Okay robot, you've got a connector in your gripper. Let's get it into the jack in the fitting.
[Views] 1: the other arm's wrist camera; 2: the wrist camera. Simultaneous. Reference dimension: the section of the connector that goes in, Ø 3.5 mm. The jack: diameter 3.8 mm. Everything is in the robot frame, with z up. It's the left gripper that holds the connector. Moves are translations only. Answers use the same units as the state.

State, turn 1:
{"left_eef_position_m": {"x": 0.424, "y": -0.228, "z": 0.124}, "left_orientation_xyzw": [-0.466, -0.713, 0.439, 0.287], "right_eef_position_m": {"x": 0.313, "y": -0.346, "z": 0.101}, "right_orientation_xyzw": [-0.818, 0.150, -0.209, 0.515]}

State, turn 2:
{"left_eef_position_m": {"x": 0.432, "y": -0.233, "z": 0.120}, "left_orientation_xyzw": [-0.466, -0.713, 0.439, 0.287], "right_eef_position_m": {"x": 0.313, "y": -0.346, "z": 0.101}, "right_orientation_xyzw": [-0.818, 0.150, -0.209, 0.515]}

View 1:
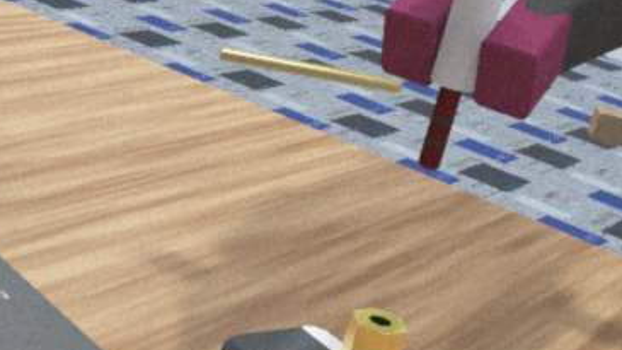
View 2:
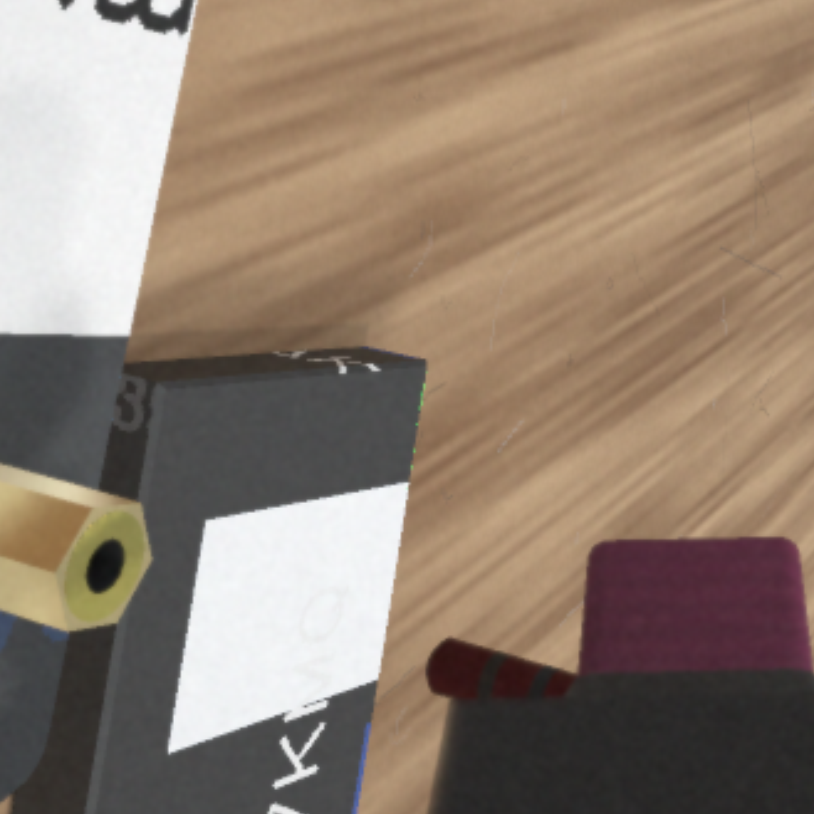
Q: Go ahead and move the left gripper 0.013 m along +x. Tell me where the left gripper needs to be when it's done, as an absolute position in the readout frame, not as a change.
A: {"x": 0.445, "y": -0.233, "z": 0.120}
